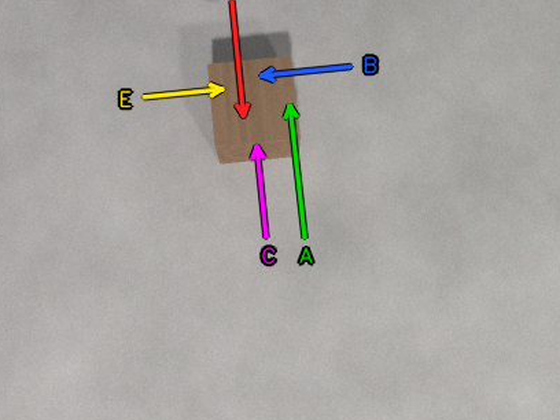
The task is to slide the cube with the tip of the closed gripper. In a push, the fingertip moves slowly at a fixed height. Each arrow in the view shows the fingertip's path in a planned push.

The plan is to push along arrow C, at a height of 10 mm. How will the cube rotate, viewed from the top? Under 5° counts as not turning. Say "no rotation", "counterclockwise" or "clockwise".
no rotation
